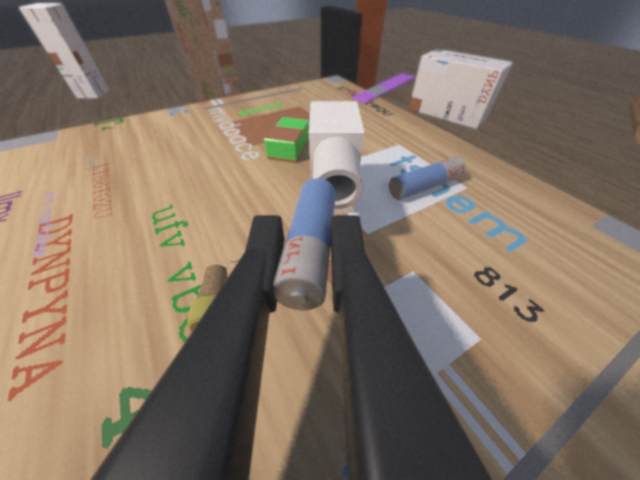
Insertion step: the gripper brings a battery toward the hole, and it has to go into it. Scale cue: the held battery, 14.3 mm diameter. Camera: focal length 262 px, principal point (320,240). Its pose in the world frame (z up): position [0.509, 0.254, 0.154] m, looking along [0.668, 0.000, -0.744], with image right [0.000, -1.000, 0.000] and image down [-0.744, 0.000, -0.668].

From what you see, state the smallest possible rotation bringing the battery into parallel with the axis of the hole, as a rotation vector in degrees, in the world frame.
[0, -6, 6]

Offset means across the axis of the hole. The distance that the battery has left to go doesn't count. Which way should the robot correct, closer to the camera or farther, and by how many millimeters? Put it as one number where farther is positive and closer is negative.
+2 mm

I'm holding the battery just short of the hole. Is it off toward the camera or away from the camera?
It's off toward the camera.

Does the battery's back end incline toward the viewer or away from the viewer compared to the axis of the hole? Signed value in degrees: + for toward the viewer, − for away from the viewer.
+6

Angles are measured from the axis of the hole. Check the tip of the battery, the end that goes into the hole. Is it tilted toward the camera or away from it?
Away from it

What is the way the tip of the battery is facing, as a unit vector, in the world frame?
[0.99, -0.10, -0.10]

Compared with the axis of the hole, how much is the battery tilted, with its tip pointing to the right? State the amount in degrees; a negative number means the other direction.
+5

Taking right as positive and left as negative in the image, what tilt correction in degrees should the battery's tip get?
-5°

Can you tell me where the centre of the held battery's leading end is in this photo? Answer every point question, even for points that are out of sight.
(318,193)

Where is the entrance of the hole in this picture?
(337,190)

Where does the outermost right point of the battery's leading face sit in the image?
(335,193)

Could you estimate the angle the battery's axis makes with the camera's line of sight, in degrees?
33

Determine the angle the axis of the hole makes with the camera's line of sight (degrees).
38

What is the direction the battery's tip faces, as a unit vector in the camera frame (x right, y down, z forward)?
[0.10, -0.67, 0.74]

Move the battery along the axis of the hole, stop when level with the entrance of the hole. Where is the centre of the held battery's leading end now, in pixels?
(318,187)

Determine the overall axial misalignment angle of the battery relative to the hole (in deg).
8
